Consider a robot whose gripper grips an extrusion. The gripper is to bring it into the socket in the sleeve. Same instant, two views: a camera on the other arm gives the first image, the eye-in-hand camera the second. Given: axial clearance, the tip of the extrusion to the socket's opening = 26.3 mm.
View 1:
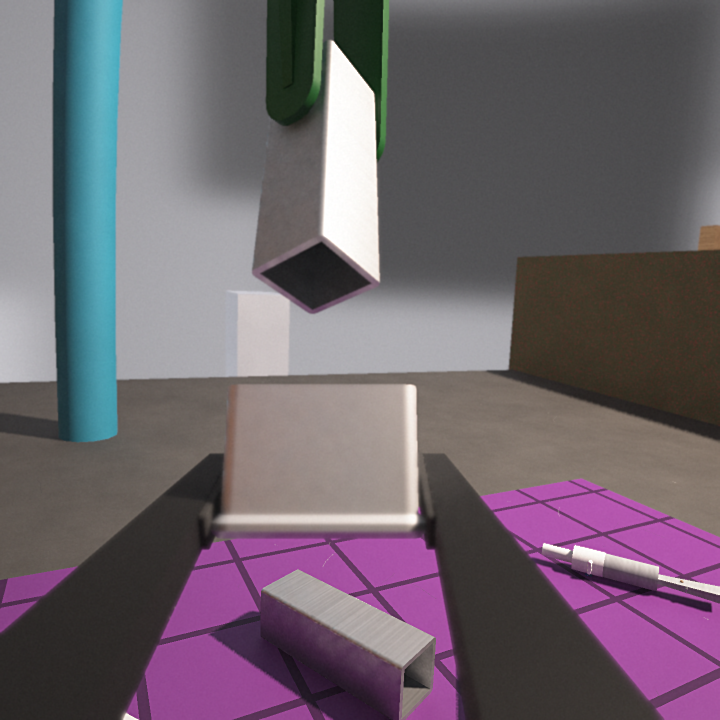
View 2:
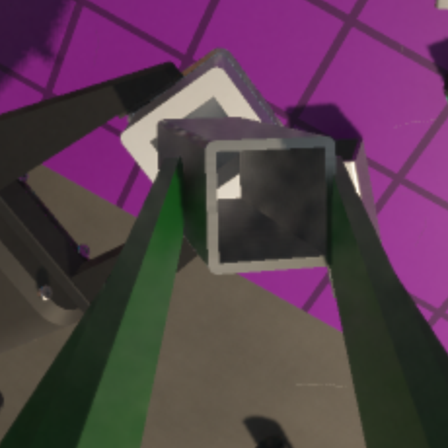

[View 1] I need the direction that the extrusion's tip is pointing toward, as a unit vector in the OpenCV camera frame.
[0.01, 0.87, -0.49]
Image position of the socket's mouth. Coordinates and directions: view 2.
x=205, y=150
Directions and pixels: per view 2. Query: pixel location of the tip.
x=202, y=162
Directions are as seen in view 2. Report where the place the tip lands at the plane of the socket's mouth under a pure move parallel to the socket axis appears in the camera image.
x=208, y=133
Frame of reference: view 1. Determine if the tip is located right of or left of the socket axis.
Left
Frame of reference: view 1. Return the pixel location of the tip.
x=316, y=278
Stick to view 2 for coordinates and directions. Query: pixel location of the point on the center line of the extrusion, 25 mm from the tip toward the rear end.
x=224, y=175
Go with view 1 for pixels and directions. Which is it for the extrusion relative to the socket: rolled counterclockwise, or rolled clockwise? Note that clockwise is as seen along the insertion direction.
Clockwise
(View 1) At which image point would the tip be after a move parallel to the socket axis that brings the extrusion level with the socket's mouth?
x=313, y=401
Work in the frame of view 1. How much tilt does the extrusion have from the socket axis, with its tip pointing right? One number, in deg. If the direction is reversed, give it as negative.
-0.8
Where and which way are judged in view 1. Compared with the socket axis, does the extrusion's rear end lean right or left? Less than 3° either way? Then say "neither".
neither
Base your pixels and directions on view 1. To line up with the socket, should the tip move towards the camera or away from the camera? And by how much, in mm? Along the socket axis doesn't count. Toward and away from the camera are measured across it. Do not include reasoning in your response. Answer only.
3.6 mm towards
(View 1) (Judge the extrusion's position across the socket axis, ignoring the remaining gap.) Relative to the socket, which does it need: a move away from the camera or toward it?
toward
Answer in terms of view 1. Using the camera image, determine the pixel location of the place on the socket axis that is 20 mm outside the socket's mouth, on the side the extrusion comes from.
x=329, y=301
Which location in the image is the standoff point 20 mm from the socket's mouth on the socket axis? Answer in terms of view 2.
x=200, y=173
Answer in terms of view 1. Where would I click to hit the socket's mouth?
x=327, y=399
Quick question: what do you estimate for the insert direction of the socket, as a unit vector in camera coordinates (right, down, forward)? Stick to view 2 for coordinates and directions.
[0.00, -0.27, 0.96]
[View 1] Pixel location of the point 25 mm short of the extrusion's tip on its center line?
x=320, y=192
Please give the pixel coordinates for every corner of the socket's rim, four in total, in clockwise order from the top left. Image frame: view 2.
x=149, y=141, x=213, y=96, x=260, y=159, x=197, y=203
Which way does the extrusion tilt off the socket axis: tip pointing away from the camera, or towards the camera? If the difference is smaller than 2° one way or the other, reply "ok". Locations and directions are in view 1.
Towards
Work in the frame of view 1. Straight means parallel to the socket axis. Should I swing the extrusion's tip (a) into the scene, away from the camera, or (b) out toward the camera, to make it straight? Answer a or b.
a
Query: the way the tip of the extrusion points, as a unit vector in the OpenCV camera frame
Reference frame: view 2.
[-0.22, -0.09, 0.97]
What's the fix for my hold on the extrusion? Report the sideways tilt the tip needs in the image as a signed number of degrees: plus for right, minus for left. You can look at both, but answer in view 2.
10.5°
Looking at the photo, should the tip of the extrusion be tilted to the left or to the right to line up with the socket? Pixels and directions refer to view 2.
To the right.
